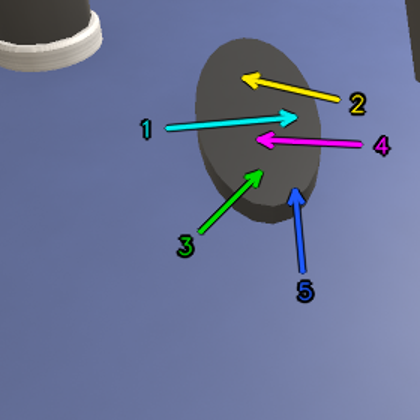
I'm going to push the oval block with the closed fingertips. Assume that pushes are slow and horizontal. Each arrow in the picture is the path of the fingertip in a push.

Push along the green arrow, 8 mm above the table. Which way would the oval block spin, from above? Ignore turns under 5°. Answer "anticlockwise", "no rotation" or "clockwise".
anticlockwise
